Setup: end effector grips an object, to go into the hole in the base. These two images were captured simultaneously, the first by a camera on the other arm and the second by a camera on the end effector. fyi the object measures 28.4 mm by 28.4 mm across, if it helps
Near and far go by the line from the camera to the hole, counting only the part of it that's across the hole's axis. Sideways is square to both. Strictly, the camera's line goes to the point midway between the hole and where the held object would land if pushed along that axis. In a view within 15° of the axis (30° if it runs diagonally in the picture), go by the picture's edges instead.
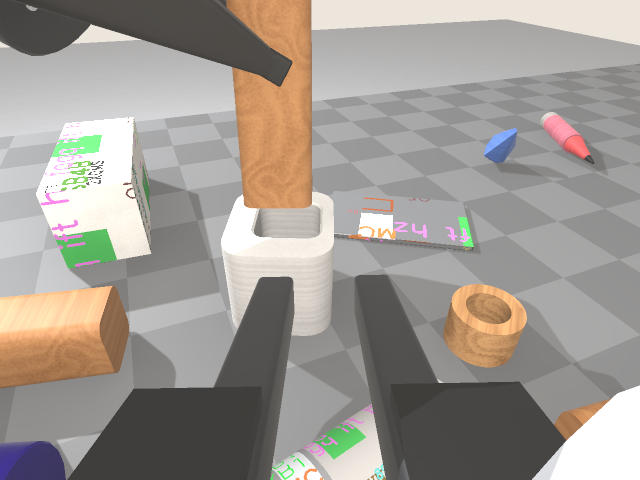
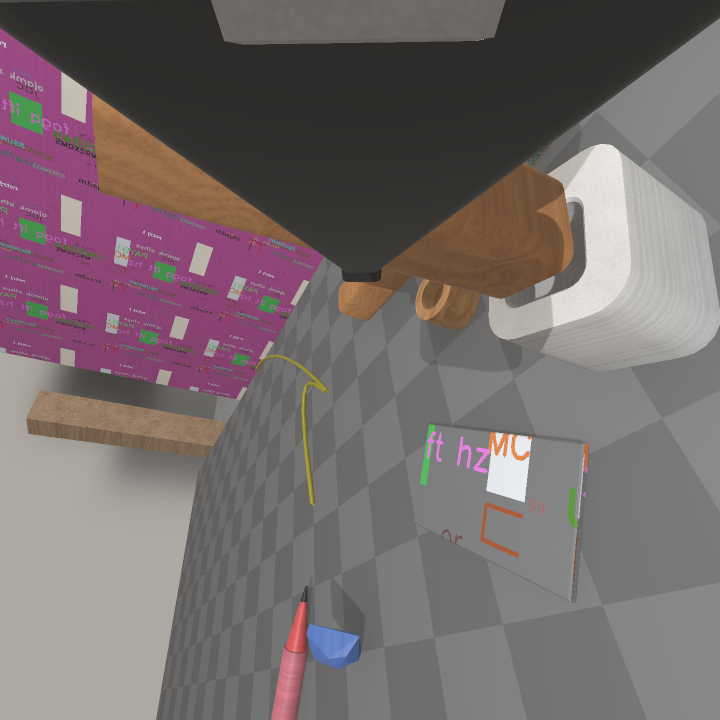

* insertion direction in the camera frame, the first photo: [-0.01, 0.81, 0.58]
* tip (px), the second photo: (524, 242)
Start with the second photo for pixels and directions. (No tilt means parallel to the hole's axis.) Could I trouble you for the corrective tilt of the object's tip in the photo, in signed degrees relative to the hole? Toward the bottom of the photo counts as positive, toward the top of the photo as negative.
+5°
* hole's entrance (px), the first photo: (288, 218)
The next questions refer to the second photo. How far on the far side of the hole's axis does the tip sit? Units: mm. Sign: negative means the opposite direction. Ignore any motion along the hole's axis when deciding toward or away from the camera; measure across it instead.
-3.6
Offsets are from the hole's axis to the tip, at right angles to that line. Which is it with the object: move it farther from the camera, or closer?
Move it farther from the camera, 3.6 mm.
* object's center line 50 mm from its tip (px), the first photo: (274, 72)
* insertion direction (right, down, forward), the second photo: [0.87, 0.25, 0.43]
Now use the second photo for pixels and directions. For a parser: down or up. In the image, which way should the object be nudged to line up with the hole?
down
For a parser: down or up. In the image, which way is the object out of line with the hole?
up
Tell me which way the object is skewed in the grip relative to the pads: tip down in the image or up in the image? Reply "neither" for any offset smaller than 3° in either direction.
neither
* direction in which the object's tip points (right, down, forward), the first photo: [-0.01, 0.88, 0.47]
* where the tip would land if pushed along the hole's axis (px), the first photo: (280, 216)
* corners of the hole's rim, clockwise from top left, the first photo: (260, 201), (320, 202), (319, 237), (251, 235)
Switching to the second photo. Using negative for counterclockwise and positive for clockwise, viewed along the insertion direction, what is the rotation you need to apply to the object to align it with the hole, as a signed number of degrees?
+2°
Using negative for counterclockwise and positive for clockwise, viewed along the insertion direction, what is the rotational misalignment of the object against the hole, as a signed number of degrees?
-2°
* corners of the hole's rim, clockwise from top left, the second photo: (503, 237), (579, 192), (584, 279), (502, 311)
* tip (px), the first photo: (279, 195)
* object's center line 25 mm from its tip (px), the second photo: (459, 217)
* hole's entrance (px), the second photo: (538, 255)
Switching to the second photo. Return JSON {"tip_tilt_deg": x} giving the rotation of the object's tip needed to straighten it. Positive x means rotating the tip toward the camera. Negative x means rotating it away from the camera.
{"tip_tilt_deg": 6}
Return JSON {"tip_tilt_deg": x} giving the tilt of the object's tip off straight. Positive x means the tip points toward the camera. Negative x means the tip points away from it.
{"tip_tilt_deg": -6}
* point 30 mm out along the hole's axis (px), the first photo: (286, 155)
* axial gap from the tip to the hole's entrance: 10.8 mm
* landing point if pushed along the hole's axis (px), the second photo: (548, 255)
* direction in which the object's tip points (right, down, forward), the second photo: [0.87, 0.12, 0.47]
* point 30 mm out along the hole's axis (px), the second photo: (465, 218)
